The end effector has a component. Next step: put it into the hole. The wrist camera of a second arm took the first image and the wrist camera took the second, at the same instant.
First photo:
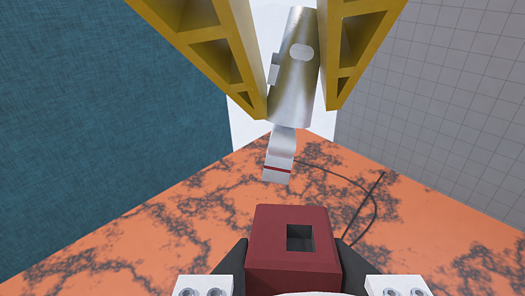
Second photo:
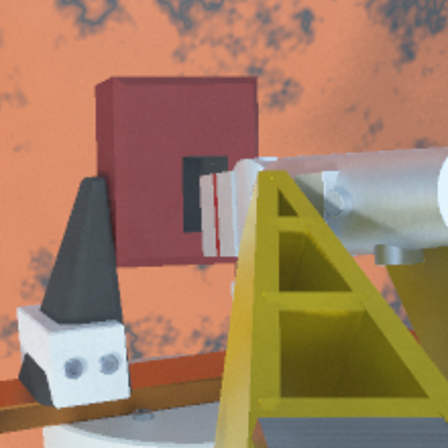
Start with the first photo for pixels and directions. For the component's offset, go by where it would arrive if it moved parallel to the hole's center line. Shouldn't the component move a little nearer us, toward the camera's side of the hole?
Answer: No
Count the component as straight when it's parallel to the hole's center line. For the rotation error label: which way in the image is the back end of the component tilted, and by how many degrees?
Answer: Right, 10°
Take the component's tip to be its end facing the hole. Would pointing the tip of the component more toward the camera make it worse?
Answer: Yes
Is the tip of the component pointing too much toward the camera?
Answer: Yes
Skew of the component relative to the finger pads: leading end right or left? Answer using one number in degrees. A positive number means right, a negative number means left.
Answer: -19
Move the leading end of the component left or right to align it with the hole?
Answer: right
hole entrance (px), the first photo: (300, 237)
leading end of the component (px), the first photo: (275, 174)
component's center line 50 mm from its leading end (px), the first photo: (305, 28)
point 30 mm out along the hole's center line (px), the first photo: (303, 170)
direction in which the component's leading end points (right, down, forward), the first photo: [-0.18, 0.94, 0.29]
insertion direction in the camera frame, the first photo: [0.00, 0.94, 0.33]
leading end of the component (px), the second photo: (220, 216)
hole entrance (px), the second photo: (205, 194)
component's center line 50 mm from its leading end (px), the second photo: (439, 196)
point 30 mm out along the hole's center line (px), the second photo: (271, 191)
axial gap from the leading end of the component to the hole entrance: 29.8 mm
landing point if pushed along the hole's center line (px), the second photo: (162, 215)
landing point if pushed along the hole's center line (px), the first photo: (274, 243)
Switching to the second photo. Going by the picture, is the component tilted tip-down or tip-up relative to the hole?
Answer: tip-down
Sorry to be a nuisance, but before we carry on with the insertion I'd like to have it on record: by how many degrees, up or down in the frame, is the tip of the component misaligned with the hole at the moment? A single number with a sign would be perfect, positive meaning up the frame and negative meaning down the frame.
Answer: -3°
